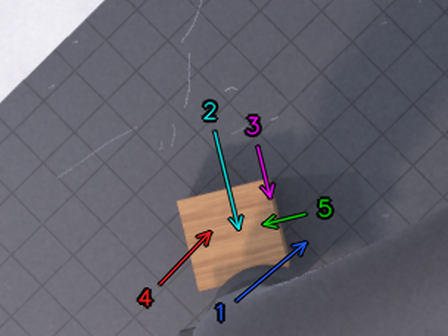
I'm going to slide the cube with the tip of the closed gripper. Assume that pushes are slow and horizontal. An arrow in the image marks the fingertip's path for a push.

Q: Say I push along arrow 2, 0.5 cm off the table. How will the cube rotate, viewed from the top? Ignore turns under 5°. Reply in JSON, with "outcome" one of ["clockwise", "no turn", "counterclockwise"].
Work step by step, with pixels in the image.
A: The push goes from (214, 131) to (238, 229).
In the image, it goes mostly down.
The center of mass is at (235, 231).
The push's line passes through the center of mass.
Pushing down, through the center of mass, slides it with almost no turn.
Answer: {"outcome": "no turn"}
